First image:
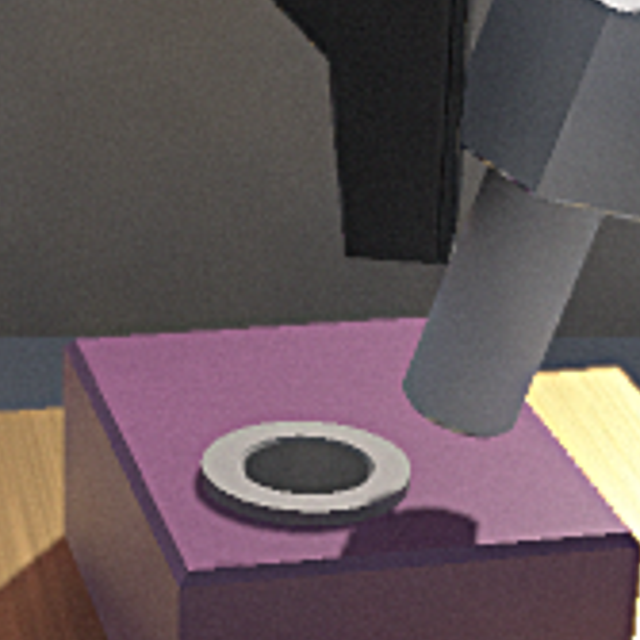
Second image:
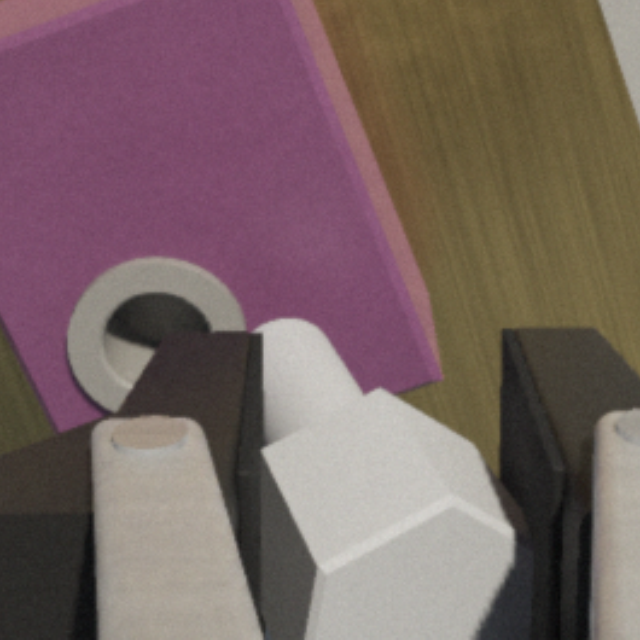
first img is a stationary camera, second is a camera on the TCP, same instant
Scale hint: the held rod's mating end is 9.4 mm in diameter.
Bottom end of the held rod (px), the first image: x=455, y=411
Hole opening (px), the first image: x=306, y=464
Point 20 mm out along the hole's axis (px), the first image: x=316, y=225
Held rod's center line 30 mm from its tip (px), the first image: x=597, y=61
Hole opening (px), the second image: x=157, y=344
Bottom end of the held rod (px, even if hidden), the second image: x=279, y=363
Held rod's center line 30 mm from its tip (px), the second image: x=395, y=567
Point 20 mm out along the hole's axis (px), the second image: x=131, y=468
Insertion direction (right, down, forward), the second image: [-0.03, -0.30, 0.95]
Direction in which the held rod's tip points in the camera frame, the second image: [-0.32, -0.28, 0.90]
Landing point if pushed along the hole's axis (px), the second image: x=280, y=334
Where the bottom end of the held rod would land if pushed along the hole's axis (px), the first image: x=451, y=471

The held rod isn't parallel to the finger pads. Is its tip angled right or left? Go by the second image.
Left

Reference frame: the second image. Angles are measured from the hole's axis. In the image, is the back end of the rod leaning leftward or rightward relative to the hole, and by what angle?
Rightward, 17°

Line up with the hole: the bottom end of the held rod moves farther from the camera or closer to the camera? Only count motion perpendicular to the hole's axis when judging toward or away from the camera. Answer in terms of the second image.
Farther

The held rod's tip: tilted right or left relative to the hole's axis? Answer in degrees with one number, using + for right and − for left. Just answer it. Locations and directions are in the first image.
-17

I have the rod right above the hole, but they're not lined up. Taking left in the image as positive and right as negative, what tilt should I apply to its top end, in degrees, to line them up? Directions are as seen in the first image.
17°
